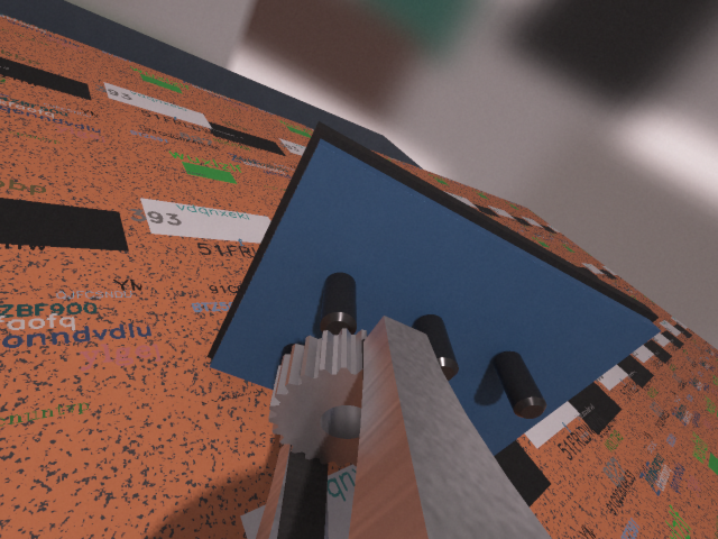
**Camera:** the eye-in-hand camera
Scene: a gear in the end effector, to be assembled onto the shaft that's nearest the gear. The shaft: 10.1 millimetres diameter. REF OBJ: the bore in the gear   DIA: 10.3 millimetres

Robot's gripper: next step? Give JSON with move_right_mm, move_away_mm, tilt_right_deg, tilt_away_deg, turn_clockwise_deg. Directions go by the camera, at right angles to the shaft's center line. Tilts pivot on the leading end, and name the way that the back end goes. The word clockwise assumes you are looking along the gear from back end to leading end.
{"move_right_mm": -2.4, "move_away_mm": 3.4, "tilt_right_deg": 0, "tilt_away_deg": 0, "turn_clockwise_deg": 0}

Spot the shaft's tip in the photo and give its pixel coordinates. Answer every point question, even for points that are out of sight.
[338, 330]

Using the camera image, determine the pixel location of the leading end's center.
[347, 381]

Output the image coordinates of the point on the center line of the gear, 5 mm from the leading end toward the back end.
[346, 401]

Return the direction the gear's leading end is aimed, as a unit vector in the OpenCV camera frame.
[0.02, -0.53, 0.85]

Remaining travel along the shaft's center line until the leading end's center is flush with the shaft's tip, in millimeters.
20 mm

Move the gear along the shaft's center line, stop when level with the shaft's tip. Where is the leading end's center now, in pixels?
[347, 321]

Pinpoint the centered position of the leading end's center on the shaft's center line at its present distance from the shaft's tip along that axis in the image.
[335, 392]

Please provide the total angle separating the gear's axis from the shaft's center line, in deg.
0
